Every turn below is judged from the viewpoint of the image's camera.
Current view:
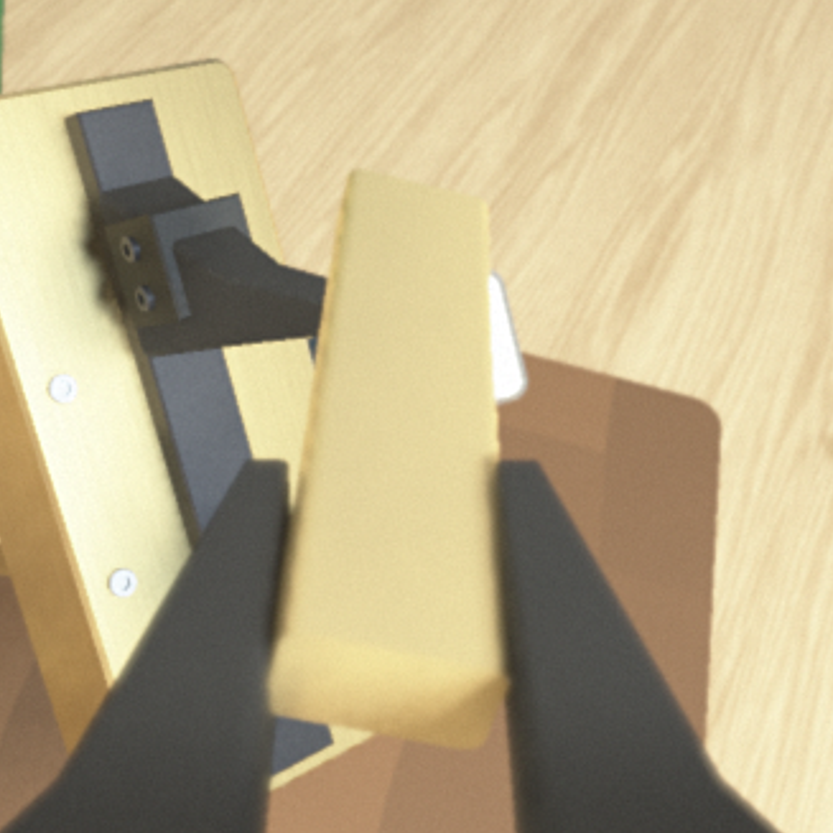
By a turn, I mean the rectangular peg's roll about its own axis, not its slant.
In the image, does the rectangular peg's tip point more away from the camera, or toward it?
away
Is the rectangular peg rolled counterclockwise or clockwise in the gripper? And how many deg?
clockwise, 13°
